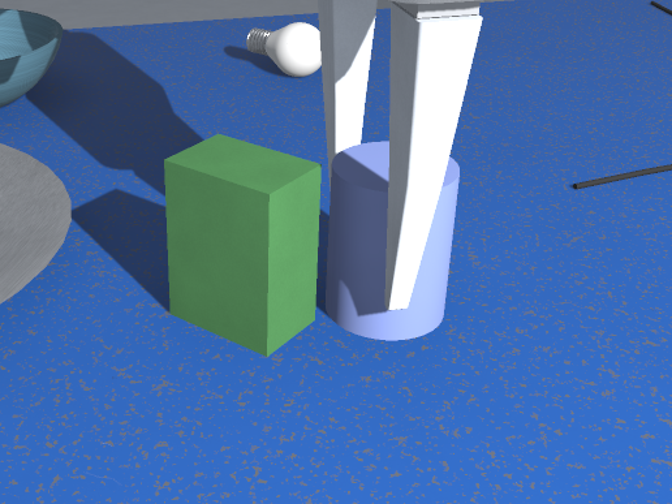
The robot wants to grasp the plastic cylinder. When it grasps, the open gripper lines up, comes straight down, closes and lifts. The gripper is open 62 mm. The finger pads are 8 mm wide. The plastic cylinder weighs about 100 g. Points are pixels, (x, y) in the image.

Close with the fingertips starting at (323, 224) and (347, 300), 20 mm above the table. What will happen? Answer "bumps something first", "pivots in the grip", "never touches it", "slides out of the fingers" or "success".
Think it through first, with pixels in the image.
Way in: clear.
The fingers overlap it by 43 mm from their tips.
They meet a corner or a slope.
That's too steep for friction to hold.
Answer: slides out of the fingers
